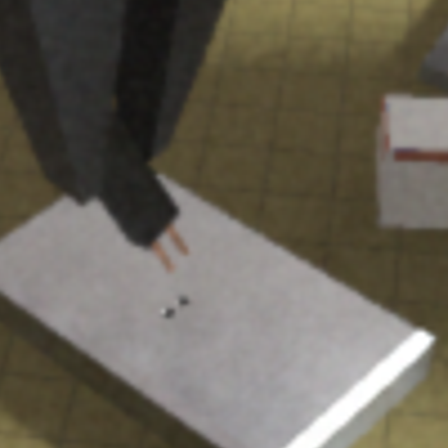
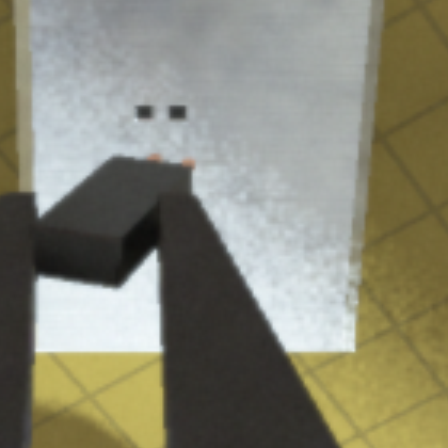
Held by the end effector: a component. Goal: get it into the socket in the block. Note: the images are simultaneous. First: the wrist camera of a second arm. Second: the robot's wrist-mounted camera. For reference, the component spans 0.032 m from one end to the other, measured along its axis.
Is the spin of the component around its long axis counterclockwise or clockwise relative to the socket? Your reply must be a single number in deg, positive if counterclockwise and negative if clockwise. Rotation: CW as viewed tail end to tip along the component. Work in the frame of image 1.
0
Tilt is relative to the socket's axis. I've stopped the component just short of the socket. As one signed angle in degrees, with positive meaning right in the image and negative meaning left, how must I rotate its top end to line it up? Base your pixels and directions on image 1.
25°
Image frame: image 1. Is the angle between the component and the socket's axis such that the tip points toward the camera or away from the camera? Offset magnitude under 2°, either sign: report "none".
none
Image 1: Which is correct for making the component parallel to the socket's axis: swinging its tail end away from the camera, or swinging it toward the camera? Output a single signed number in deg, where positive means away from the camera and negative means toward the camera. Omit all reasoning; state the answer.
1
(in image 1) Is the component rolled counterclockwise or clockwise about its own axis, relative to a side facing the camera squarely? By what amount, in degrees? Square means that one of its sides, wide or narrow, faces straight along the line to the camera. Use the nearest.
Can't tell exactly from this view: probably between 16° clockwise and 35° counterclockwise. A closer look or another angle would help.
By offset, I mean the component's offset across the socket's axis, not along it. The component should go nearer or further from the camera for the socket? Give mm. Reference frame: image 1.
Nearer, 0.7 mm.
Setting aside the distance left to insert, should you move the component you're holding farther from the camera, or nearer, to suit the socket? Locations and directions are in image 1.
Nearer
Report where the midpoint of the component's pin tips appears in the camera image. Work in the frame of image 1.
(179, 261)
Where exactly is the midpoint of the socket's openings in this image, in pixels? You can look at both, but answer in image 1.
(175, 306)
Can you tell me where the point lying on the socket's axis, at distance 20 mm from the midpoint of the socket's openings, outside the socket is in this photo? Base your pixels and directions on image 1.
(173, 211)
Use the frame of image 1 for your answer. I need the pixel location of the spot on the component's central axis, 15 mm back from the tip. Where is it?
(134, 196)
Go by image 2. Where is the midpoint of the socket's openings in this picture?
(161, 113)
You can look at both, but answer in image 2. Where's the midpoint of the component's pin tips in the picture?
(173, 161)
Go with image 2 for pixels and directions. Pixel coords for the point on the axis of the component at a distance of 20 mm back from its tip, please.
(115, 217)
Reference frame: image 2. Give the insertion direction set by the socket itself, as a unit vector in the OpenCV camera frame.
[0.00, -0.44, 0.90]
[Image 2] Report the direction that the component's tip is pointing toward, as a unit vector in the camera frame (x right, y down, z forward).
[0.31, -0.12, 0.94]
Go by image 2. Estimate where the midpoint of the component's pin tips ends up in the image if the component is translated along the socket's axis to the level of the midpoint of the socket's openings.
(170, 114)
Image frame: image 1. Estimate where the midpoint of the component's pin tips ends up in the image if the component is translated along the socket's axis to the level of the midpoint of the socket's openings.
(179, 303)
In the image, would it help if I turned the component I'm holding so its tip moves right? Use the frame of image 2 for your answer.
No
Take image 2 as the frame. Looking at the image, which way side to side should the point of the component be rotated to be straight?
Left
